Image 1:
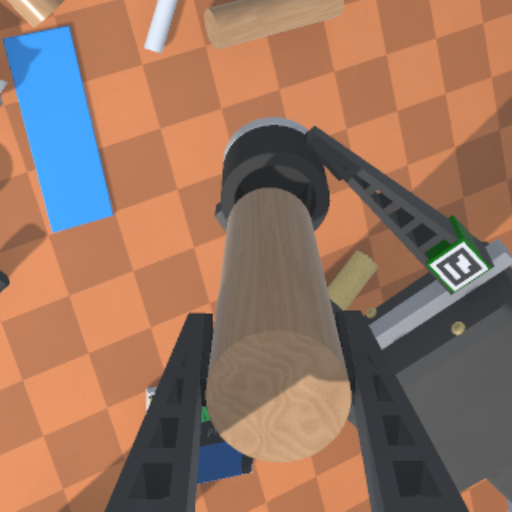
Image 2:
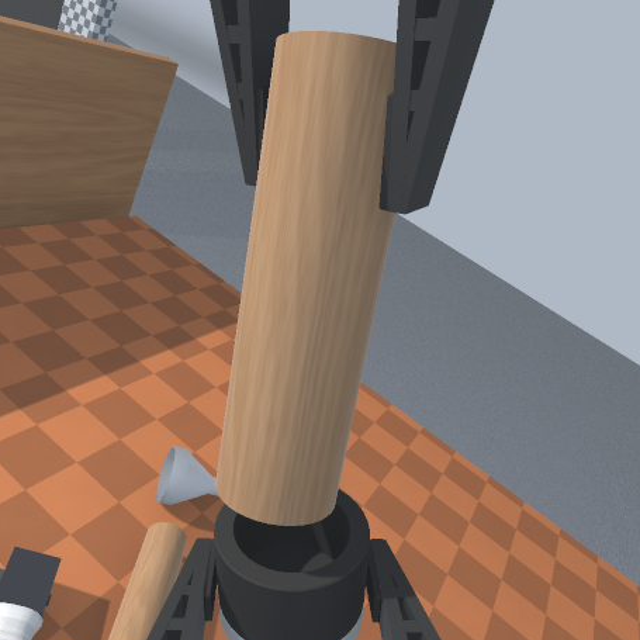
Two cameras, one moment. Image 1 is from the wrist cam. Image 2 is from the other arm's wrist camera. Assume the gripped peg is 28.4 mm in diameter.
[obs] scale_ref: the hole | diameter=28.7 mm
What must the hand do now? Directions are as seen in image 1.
Swing the gripped peg's rear end 14° away from the camera, pivoting on its tip. Shift the gripped peg 2.5 mm right and 3.0 mm towards the camera. Then push it straight in.
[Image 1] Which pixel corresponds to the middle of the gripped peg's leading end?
[269, 228]
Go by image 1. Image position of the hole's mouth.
[275, 201]
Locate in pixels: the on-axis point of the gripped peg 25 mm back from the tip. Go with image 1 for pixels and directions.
[271, 258]
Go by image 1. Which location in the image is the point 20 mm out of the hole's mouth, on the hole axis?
[277, 234]
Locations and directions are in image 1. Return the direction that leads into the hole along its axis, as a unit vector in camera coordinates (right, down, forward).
[0.02, -0.41, 0.91]
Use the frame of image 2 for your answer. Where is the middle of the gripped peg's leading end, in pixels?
[275, 490]
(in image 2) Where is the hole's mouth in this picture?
[291, 526]
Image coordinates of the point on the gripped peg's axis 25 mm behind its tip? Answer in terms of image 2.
[292, 391]
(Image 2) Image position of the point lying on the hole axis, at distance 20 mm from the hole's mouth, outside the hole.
[292, 461]
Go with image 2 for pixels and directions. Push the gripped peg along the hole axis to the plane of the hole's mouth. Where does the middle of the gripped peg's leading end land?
[276, 528]
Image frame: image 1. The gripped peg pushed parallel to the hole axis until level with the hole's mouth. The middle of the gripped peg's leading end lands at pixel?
[268, 208]
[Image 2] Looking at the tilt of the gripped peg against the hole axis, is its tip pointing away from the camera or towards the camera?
Towards
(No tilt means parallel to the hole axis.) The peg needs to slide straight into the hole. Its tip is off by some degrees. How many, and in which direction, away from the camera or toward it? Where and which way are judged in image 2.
11 degrees, toward the camera.
